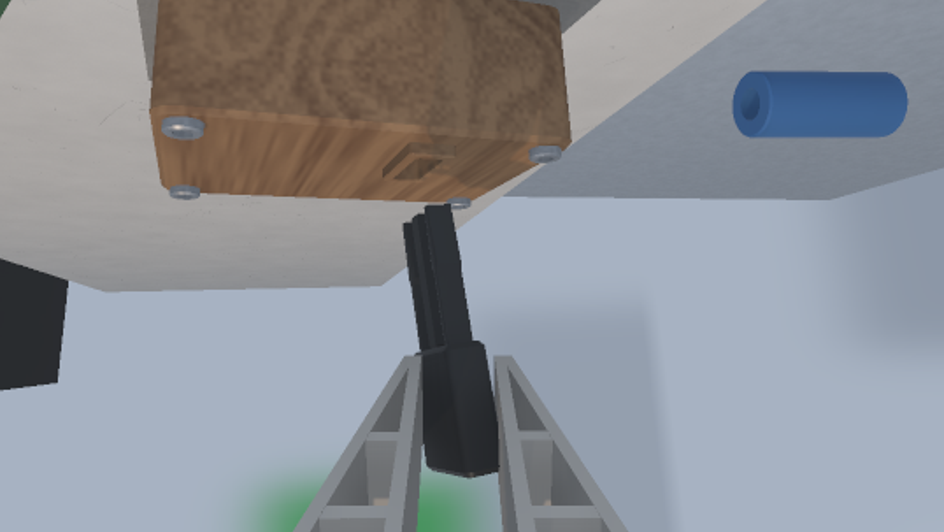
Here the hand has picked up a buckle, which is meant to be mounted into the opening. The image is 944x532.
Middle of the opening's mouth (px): (417, 170)
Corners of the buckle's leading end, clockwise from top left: (401, 224), (426, 205), (451, 203), (424, 223)
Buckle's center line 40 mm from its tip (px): (457, 421)
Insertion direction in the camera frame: [-0.04, -0.96, 0.26]
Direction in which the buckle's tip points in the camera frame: [-0.16, -0.94, 0.29]
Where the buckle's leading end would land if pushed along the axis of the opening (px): (423, 164)
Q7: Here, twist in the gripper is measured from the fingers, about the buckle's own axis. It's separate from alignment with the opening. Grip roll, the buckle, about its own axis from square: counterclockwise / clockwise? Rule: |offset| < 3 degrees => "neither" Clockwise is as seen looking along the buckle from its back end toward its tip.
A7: Clockwise
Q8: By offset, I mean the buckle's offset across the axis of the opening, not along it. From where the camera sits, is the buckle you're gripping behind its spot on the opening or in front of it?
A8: In front
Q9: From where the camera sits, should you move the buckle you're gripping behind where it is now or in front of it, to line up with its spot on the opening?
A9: Behind
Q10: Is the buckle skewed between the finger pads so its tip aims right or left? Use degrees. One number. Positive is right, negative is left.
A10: -8.7
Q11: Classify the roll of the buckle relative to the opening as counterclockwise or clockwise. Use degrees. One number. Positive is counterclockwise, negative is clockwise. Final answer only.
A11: -1.9
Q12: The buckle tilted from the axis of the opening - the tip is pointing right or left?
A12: Left
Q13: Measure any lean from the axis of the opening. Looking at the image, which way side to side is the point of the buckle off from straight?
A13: Left
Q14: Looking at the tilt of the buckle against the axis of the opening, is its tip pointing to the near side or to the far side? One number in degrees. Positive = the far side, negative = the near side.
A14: +2.0
